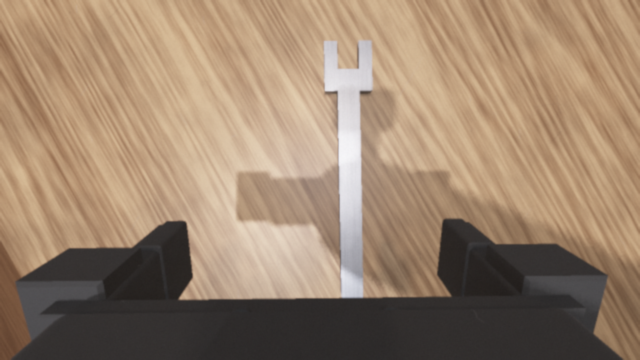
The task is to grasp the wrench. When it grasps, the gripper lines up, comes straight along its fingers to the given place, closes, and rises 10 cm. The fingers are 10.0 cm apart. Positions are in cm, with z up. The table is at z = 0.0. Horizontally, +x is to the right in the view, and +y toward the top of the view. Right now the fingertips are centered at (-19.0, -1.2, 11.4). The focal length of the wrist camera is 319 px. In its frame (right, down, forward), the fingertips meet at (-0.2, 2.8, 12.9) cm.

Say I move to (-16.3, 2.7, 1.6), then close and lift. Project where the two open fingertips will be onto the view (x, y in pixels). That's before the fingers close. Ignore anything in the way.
(281, 165) and (422, 164)

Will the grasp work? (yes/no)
no

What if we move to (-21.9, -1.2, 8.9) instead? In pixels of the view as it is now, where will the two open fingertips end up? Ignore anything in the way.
(149, 239) and (359, 237)

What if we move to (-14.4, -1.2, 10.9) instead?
(305, 247) and (542, 245)

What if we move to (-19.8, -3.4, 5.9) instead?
(213, 268) and (387, 266)

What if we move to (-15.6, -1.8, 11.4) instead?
(275, 265) and (521, 263)

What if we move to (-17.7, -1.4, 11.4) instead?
(222, 253) and (470, 251)

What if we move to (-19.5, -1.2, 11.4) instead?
(178, 250) and (427, 247)

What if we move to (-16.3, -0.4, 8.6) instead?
(268, 221) and (471, 219)
